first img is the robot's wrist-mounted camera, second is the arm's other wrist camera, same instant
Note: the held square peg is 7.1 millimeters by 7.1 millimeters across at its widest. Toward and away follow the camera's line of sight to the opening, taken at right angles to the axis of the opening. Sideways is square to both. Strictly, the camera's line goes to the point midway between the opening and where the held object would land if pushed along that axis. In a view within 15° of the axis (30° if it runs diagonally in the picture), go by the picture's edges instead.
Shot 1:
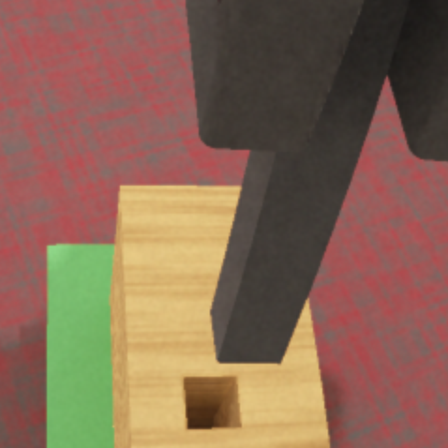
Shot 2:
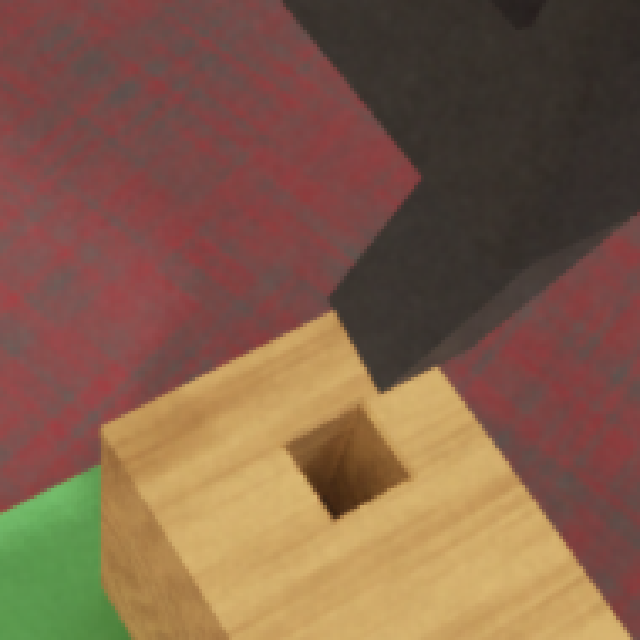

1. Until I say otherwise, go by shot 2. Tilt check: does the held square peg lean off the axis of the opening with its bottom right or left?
left

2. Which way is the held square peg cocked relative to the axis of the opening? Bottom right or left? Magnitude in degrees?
left, 9.9°

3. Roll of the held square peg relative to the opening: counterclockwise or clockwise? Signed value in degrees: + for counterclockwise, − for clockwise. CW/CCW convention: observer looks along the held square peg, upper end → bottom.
-1.8

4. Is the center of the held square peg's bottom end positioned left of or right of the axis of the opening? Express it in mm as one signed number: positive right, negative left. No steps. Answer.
0

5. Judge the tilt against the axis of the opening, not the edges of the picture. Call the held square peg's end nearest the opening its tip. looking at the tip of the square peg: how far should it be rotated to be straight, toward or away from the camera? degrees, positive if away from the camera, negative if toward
-10.5°

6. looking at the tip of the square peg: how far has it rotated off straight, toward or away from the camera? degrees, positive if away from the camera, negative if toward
+10.5°

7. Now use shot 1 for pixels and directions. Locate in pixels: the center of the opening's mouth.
(212, 401)

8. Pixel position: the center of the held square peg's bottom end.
(244, 338)

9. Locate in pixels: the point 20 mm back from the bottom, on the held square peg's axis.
(288, 198)

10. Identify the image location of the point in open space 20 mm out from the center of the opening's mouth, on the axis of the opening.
(243, 340)

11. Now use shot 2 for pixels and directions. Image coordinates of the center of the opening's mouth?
(347, 459)

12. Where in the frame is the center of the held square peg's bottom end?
(398, 325)

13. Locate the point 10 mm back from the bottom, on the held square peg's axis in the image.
(447, 275)

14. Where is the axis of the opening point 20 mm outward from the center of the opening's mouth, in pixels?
(396, 331)

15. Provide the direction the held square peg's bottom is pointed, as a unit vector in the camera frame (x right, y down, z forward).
[-0.11, 0.25, 0.96]

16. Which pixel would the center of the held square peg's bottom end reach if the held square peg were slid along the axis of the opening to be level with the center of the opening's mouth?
(347, 458)

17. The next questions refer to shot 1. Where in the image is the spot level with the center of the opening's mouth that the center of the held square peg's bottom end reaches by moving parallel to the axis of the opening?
(212, 401)
